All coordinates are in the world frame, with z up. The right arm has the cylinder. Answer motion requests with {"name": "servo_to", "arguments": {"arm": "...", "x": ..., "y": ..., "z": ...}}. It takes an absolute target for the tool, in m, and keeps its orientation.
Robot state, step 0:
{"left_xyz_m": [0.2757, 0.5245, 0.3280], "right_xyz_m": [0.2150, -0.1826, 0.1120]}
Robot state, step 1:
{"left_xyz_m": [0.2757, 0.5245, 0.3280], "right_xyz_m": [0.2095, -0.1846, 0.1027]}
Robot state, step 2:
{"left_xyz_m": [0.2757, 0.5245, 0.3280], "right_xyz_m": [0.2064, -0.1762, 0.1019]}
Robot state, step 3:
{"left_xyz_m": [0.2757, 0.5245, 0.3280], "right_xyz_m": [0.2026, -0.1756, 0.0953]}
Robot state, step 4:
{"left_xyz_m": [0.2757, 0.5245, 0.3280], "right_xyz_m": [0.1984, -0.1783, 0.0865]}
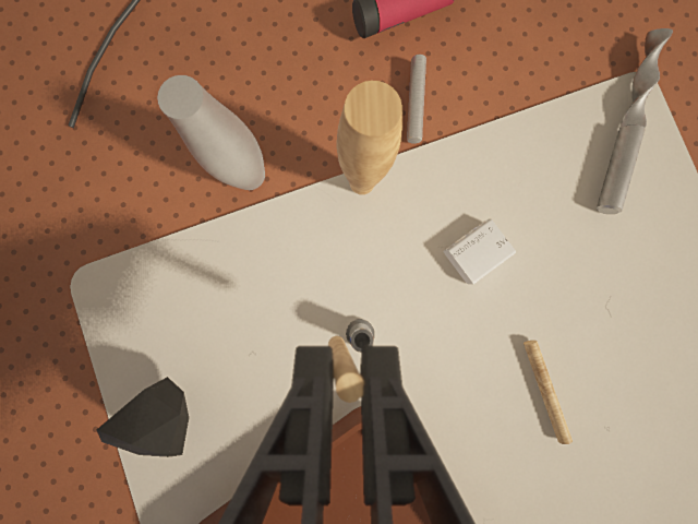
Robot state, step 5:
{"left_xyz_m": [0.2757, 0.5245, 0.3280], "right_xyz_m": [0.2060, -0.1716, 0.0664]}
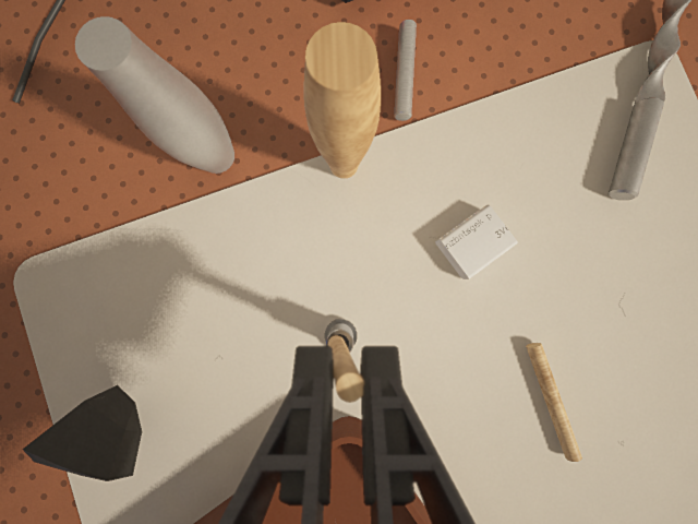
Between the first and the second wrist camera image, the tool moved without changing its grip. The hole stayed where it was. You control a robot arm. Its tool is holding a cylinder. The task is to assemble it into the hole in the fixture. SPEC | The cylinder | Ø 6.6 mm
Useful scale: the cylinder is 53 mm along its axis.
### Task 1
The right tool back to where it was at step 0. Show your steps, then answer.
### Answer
Now at [0.2060, -0.1716, 0.0664]
Move by [0.0090, -0.0110, 0.0456]
x: 0.2060 + 0.0090 = 0.2150
y: -0.1716 - 0.0110 = -0.1826
z: 0.0664 + 0.0456 = 0.1120
=> {"name": "servo_to", "arguments": {"arm": "right", "x": 0.2150, "y": -0.1826, "z": 0.1120}}
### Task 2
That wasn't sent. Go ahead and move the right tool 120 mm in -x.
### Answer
{"name": "servo_to", "arguments": {"arm": "right", "x": 0.0860, "y": -0.1716, "z": 0.0664}}
